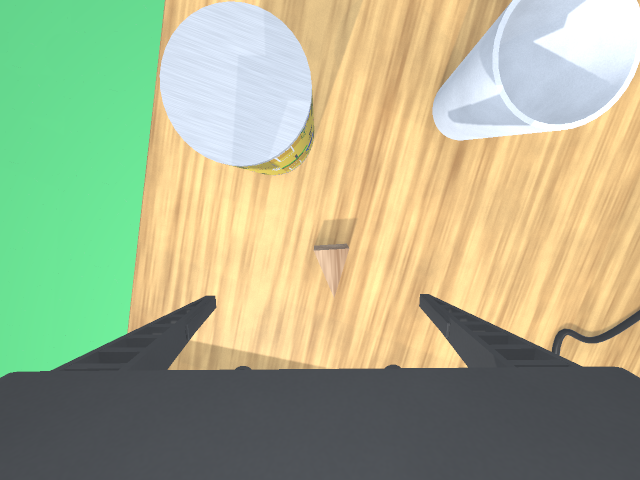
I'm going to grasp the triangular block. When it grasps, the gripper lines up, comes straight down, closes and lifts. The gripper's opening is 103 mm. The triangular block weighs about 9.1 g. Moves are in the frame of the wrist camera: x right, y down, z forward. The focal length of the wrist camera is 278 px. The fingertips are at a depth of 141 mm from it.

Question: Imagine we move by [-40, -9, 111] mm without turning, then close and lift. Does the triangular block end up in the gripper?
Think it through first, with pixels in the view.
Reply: Open fingertips: [217, 264] and [331, 264]
Their height above the table: 14 mm
Way in: a finger hits the triangular block at [333, 269].
Answer: No

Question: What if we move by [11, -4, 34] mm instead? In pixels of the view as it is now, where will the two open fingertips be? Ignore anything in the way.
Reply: [254, 283] and [417, 282]

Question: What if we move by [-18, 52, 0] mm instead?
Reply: [181, 404] and [384, 403]

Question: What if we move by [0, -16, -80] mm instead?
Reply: [77, 307] and [550, 304]
